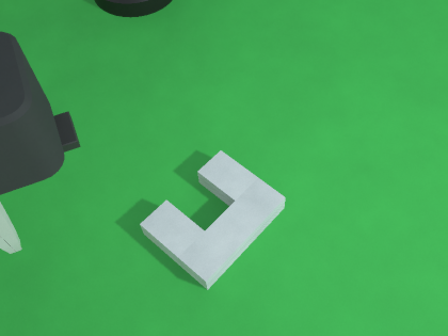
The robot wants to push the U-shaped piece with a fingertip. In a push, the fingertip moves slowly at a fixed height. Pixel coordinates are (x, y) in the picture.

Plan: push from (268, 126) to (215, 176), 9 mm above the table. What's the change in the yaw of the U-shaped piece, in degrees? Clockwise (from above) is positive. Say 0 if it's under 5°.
-13
